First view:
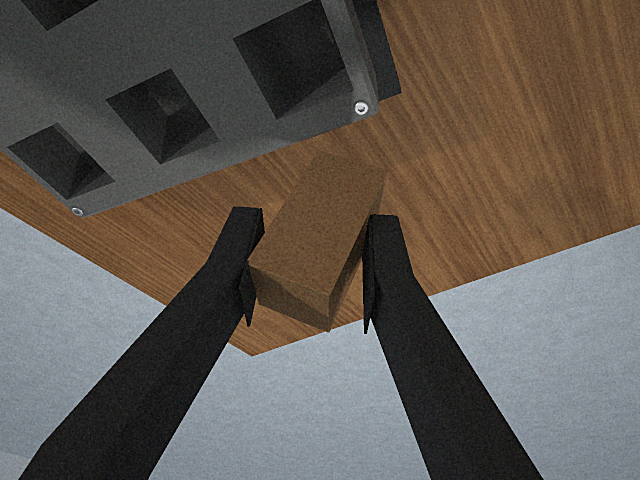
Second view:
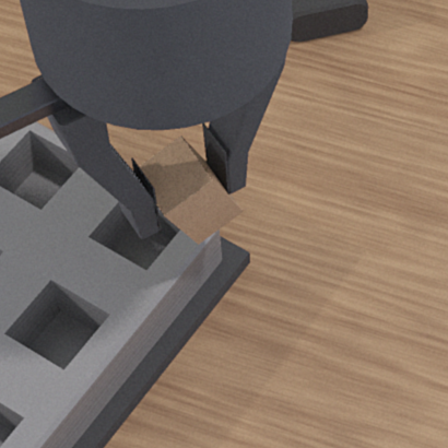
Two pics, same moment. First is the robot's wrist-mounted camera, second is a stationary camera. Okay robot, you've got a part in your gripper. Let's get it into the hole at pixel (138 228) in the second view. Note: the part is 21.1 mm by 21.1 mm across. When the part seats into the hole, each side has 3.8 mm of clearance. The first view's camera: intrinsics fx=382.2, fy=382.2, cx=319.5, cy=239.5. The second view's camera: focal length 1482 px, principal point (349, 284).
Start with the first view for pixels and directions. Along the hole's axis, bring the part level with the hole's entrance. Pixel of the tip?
(351, 135)

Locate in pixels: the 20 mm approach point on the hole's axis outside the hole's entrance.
(288, 94)

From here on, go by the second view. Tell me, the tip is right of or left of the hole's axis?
right

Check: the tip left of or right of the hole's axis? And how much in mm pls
right, 27.0 mm

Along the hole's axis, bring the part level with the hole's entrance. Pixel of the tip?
(210, 247)

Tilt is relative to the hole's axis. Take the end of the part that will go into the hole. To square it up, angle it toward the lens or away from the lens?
Toward the lens

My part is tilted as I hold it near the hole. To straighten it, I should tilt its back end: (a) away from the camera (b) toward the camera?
a

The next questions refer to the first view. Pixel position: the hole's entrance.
(295, 65)

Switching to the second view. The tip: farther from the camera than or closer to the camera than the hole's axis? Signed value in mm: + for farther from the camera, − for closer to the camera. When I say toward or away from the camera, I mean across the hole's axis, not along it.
-14.1

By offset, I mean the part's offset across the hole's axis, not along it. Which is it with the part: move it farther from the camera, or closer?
Move it farther from the camera, 14.1 mm.

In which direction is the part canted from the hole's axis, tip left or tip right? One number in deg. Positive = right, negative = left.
15.1

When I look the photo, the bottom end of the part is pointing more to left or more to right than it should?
right

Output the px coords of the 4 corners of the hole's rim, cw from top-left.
(131, 186), (189, 219), (146, 270), (88, 236)

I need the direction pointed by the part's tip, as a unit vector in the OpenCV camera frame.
[0.19, 0.21, 0.96]

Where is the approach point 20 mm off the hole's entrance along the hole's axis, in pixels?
(133, 199)

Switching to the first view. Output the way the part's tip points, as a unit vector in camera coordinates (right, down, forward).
[0.40, -0.75, 0.53]

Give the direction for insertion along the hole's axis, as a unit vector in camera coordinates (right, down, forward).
[0.06, -0.72, 0.69]

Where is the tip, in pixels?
(351, 185)

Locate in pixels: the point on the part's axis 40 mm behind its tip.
(293, 293)

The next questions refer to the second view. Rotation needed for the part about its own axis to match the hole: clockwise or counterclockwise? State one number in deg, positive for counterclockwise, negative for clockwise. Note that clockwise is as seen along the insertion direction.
24.5

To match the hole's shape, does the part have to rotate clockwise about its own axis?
no

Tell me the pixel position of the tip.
(206, 206)

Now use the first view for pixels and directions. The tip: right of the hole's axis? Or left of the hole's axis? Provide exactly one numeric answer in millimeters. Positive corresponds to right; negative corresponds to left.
21.0

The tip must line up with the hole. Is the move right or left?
left

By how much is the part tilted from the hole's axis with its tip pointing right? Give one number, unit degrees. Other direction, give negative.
19.4

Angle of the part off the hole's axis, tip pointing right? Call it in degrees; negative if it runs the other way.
19.4
